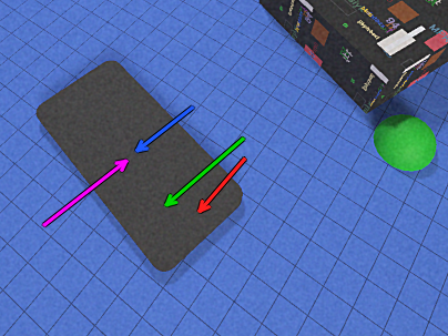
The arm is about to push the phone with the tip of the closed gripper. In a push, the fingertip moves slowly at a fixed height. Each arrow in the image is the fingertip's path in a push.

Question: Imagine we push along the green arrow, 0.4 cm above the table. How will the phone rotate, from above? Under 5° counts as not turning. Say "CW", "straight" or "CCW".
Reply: CW
